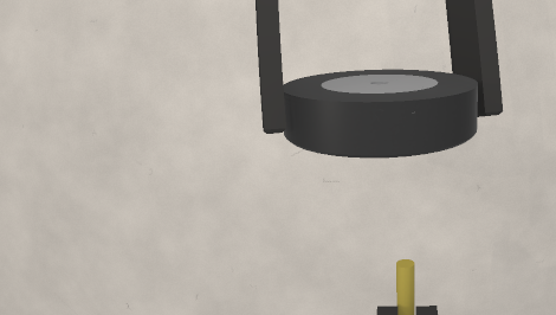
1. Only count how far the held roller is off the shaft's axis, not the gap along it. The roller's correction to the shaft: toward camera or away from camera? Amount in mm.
Toward camera, 20.4 mm.
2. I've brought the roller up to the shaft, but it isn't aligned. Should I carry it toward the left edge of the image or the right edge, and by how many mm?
The right edge, 5.7 mm
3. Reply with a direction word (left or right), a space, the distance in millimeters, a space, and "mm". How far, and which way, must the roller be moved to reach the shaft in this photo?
right 5.7 mm
